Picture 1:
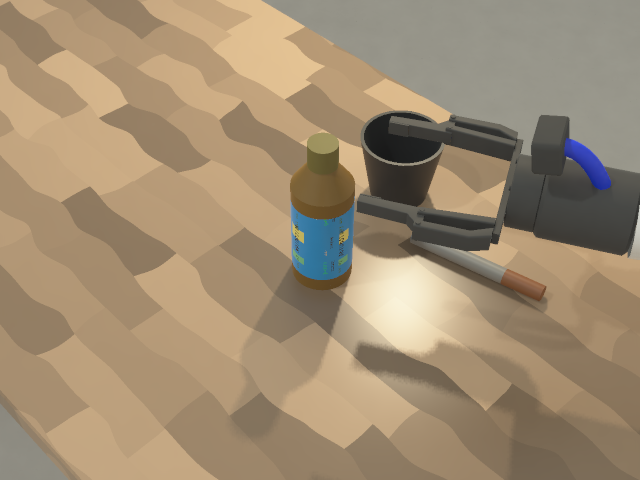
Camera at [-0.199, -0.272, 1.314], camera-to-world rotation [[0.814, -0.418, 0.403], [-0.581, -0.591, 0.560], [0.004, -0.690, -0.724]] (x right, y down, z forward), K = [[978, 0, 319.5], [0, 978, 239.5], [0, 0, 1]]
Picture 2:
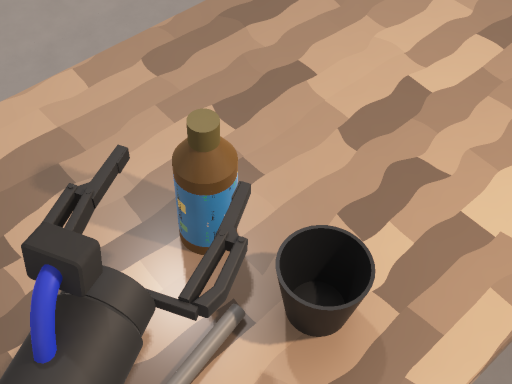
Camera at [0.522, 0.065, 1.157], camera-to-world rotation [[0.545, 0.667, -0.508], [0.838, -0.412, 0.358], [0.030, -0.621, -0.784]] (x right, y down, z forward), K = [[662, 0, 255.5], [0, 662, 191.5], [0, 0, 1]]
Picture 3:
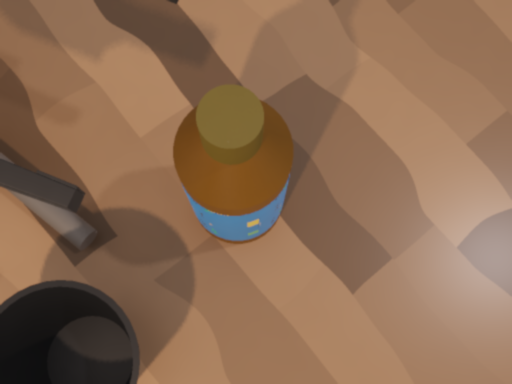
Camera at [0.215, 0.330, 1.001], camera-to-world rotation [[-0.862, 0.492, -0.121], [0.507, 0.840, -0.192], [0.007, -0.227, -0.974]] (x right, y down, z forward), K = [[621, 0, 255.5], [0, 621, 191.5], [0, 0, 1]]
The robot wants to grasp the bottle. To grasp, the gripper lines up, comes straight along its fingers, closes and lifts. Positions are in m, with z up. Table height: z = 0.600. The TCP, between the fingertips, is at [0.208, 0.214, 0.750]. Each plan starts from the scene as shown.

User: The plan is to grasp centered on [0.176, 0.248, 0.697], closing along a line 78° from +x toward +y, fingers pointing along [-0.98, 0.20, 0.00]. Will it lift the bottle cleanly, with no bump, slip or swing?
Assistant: Yes.

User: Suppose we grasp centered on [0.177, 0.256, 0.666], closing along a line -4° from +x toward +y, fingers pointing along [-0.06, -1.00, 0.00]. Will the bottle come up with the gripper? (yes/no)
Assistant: yes

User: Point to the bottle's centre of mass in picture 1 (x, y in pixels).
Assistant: [322, 219]
